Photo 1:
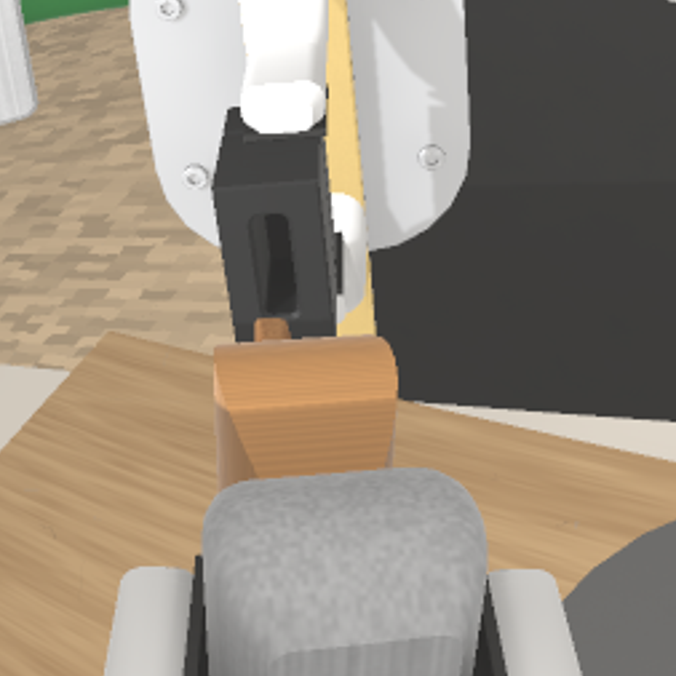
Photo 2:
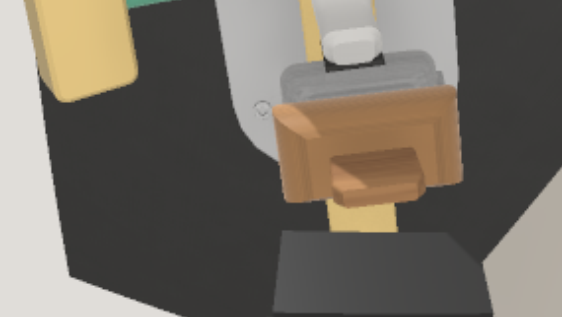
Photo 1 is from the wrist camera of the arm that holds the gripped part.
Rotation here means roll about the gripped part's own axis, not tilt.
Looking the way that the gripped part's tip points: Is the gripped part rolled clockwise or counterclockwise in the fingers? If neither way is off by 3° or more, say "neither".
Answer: neither
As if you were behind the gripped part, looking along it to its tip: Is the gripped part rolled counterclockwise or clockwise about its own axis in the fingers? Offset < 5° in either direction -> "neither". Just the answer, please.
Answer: neither
